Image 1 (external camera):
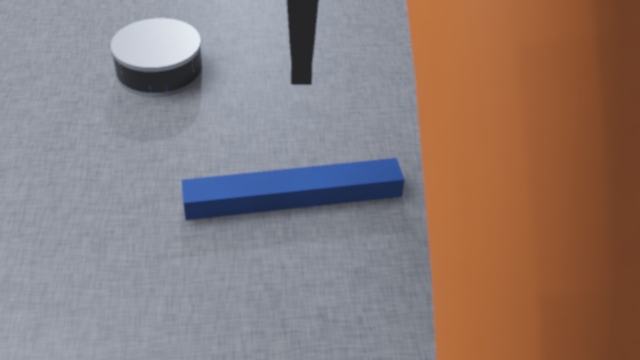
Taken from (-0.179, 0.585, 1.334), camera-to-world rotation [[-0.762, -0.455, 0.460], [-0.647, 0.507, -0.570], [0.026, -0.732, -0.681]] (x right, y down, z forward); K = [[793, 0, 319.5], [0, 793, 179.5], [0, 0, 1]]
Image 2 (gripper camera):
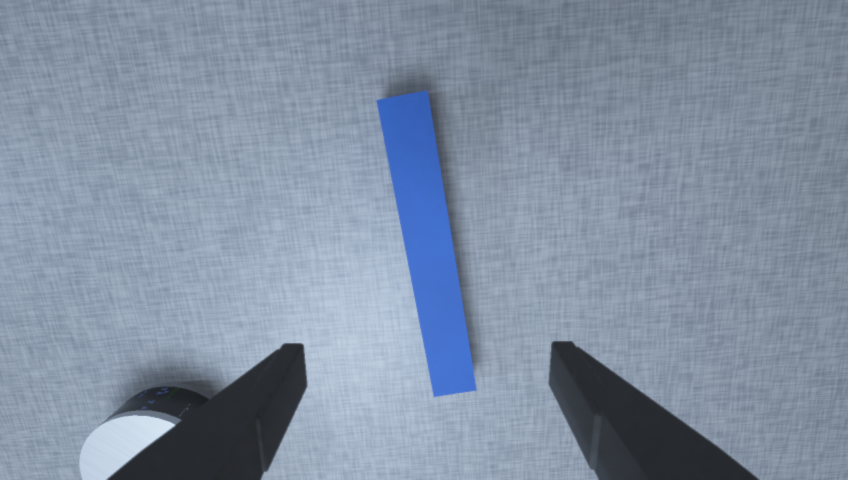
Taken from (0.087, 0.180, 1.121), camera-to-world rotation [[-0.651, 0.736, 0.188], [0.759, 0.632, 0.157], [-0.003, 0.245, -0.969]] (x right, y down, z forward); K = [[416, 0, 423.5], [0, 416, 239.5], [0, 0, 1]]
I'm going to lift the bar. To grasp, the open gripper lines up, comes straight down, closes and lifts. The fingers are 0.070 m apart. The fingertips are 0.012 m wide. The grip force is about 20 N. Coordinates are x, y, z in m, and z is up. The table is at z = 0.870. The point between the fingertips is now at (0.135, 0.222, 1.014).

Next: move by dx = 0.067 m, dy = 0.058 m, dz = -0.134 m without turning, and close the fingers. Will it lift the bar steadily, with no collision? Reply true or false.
true
